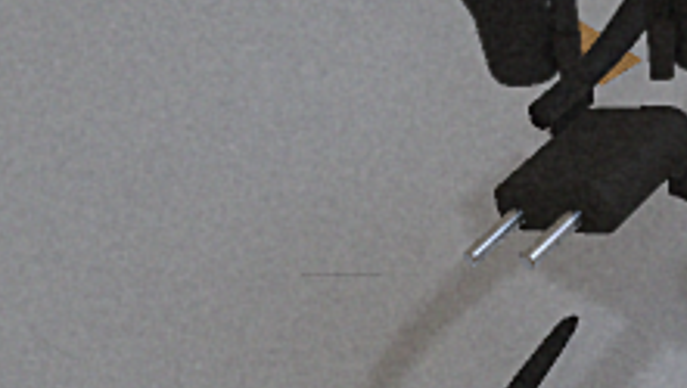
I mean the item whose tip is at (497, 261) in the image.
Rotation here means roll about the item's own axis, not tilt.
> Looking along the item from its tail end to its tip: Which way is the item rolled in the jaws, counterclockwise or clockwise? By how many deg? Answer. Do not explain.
29° clockwise

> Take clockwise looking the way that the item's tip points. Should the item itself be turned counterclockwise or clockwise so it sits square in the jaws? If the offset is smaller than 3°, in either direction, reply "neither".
Counterclockwise

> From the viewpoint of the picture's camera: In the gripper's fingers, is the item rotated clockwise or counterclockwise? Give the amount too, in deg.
29° counterclockwise

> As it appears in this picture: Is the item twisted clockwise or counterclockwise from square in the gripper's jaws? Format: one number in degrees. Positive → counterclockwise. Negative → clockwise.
29
